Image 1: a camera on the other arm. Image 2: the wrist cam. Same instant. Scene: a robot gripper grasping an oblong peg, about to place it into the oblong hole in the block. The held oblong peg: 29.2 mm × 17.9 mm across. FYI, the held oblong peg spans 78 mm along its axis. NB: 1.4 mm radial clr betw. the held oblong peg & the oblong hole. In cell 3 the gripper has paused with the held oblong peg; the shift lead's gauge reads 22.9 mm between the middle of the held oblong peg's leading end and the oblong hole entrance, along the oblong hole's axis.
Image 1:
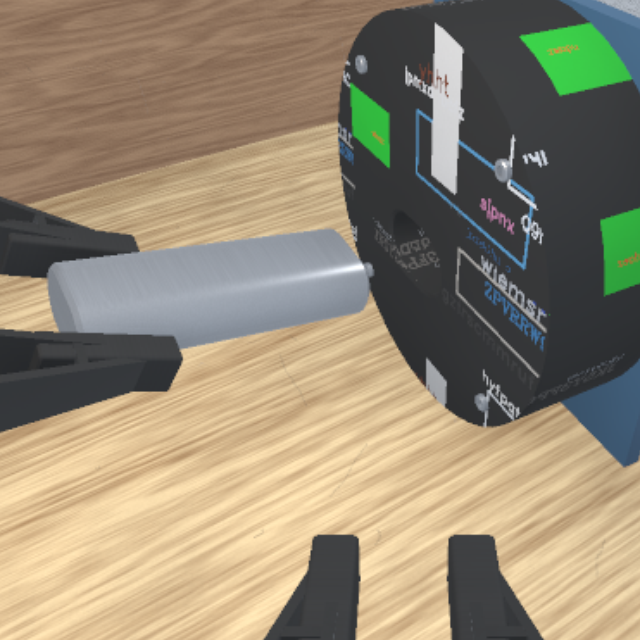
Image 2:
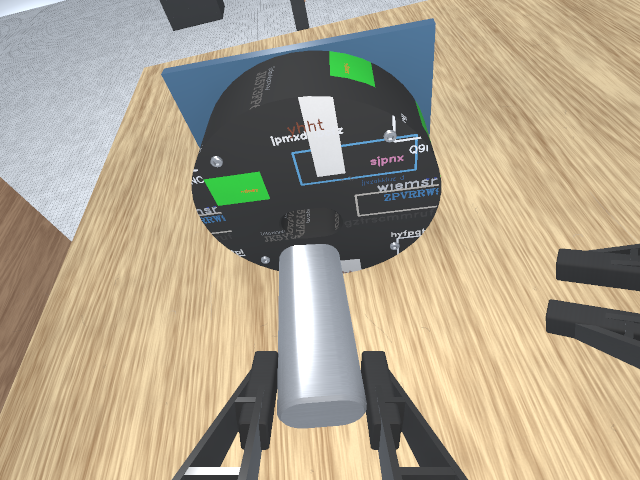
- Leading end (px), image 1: (345, 270)
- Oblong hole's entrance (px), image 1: (414, 253)
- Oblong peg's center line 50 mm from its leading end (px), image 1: (180, 297)
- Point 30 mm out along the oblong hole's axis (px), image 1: (323, 280)
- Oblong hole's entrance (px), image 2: (310, 223)
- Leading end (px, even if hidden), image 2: (309, 257)
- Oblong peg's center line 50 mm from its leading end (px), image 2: (316, 342)
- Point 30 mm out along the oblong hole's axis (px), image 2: (309, 271)
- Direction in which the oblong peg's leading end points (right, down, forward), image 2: [-0.08, -0.60, 0.79]
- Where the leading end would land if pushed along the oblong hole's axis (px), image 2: (310, 222)
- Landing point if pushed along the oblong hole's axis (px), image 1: (414, 249)
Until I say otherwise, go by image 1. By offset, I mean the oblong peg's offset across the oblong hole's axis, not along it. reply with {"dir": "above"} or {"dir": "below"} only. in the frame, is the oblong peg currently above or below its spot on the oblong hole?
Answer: {"dir": "above"}
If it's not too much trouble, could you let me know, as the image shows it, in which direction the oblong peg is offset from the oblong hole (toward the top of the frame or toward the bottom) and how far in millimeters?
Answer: Toward the top of the frame, 1.1 mm
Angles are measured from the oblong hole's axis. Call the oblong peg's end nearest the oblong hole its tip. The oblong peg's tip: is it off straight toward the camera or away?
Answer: Away, by 13.2°.
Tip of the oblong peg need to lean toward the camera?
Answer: Yes
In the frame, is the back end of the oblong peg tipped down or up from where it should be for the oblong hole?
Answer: up
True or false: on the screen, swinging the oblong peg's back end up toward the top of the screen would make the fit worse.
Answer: True
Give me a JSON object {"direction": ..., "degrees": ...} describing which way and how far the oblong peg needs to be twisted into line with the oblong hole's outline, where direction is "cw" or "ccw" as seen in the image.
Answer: {"direction": "ccw", "degrees": 10.2}
